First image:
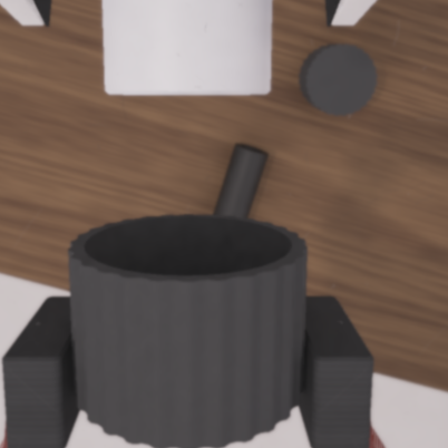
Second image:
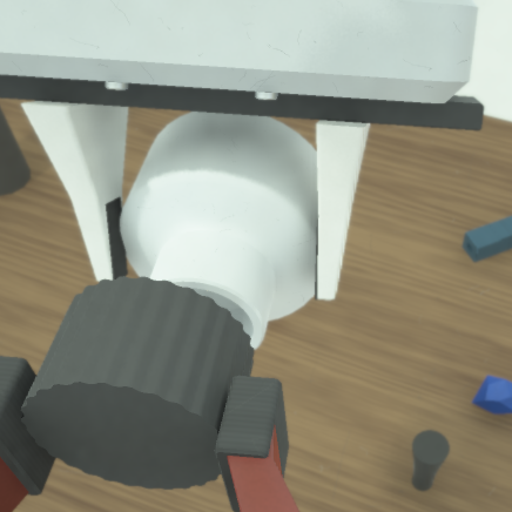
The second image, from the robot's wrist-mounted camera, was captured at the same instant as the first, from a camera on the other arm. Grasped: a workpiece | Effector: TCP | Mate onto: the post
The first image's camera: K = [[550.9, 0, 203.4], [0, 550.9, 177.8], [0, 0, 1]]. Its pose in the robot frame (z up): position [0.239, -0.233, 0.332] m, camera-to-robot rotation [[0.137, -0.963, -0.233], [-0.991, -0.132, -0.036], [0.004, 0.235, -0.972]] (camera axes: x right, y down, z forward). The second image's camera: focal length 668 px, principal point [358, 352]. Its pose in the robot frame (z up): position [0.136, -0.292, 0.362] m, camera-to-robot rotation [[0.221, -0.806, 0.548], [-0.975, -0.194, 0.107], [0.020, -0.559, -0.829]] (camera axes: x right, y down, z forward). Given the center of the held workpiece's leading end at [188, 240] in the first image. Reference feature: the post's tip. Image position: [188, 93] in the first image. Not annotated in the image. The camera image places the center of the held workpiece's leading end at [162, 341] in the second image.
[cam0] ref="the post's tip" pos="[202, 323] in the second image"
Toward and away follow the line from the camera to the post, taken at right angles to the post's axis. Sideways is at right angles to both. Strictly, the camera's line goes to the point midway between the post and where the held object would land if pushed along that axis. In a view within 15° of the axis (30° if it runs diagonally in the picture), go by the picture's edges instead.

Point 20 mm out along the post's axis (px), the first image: [188, 191]
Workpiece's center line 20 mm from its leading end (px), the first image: [189, 352]
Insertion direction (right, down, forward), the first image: [0.00, -0.99, -0.17]
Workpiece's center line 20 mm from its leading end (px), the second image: [135, 420]
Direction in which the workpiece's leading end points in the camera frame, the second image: [0.08, -0.78, 0.62]
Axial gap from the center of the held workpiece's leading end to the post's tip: 24.1 mm
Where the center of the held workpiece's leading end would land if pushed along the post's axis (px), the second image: [189, 262]
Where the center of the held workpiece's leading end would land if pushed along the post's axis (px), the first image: [187, 95]
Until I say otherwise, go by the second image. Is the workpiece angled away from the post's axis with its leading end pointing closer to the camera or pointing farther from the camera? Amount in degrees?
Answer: 0.0°
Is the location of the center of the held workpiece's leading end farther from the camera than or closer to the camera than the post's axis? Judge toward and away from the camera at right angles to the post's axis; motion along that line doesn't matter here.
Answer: Closer
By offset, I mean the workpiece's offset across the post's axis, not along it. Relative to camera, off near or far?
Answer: Near
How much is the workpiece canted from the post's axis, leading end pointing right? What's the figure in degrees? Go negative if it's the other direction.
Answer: 0.0
